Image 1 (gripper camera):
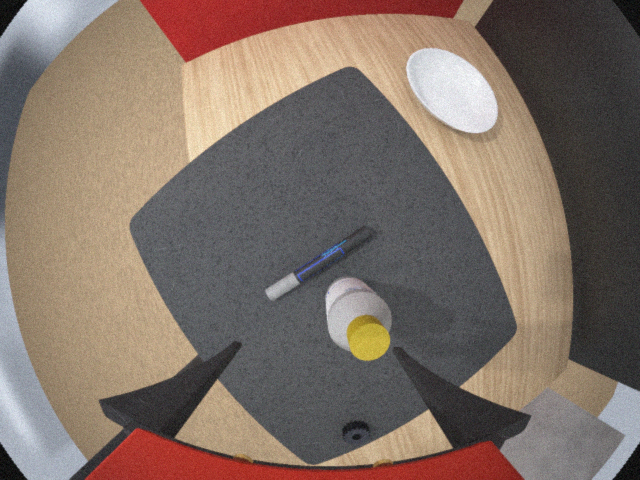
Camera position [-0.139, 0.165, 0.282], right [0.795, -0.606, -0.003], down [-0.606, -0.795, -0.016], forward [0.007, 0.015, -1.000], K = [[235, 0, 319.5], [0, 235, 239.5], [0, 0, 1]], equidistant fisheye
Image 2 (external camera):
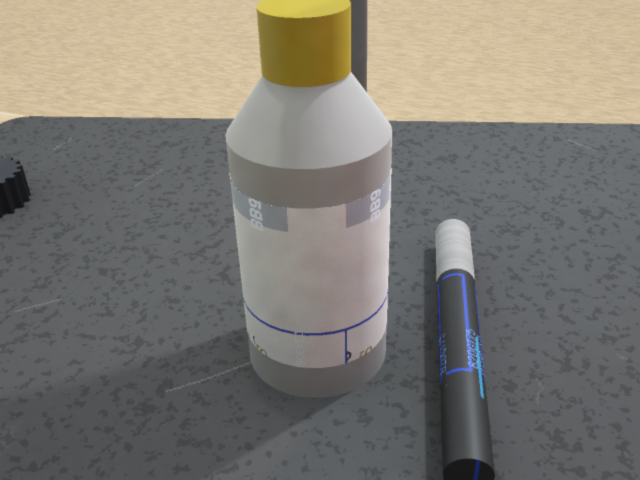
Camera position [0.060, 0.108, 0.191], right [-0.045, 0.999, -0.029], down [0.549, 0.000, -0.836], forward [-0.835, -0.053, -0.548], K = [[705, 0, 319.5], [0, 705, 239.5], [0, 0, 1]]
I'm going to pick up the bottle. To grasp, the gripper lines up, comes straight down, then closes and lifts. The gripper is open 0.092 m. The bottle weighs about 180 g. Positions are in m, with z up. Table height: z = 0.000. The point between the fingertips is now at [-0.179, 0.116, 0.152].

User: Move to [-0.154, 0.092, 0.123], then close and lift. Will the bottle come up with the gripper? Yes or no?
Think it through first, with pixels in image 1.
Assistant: Open fingertips: [301, 335] and [424, 333]
Their height above the table: 0.123 m
Way in: clear.
The fingers overlap it by 0.012 m from their tips.
Width at the pads: 0.027 m
Once gripped, the pads press on it head-on.
Weight: about 180 g
Center of mass: [354, 310], 0.001 m horizontally from the middle of where it's gripped
The pads can hold that.
Answer: Yes
